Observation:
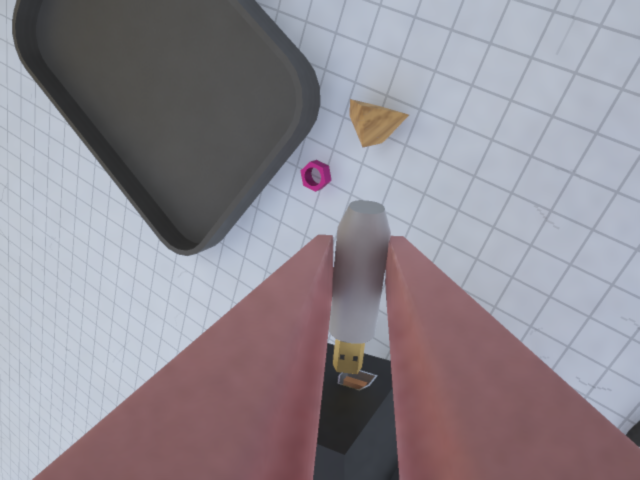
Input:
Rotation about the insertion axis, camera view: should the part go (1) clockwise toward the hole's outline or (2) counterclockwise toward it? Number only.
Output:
1
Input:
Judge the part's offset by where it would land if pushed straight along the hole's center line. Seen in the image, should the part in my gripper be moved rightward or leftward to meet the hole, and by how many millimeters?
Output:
Rightward, 2.3 mm
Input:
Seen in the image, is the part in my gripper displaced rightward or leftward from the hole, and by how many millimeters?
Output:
Leftward, 2.3 mm
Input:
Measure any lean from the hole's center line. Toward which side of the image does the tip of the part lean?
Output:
Left
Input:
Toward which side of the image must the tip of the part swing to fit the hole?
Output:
Right
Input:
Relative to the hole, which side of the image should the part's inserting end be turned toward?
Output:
Right
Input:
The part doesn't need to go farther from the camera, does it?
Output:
No, it doesn't.
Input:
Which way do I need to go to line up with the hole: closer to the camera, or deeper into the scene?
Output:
Closer to the camera.
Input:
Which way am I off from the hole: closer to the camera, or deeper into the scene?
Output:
Deeper into the scene.
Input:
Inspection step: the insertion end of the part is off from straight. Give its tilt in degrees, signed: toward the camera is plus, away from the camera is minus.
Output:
-10°
